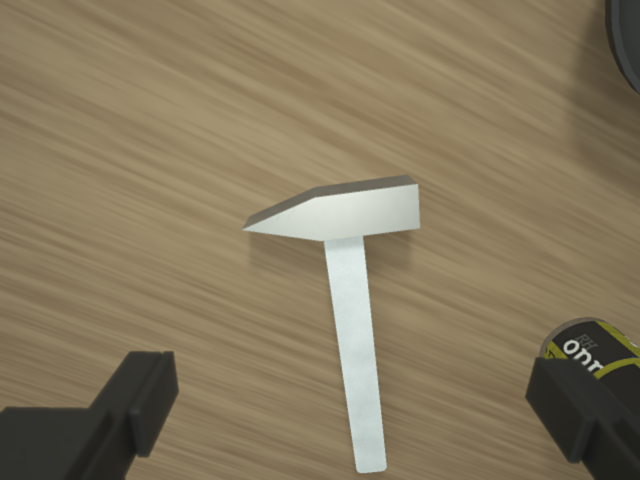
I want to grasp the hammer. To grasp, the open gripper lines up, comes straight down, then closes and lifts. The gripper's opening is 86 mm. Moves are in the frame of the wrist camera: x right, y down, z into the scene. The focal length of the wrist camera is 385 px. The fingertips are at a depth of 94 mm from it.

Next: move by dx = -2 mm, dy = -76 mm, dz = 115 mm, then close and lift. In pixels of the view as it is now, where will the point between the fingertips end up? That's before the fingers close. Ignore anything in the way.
(330, 160)

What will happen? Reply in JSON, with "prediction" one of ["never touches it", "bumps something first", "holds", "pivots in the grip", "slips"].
{"prediction": "never touches it"}
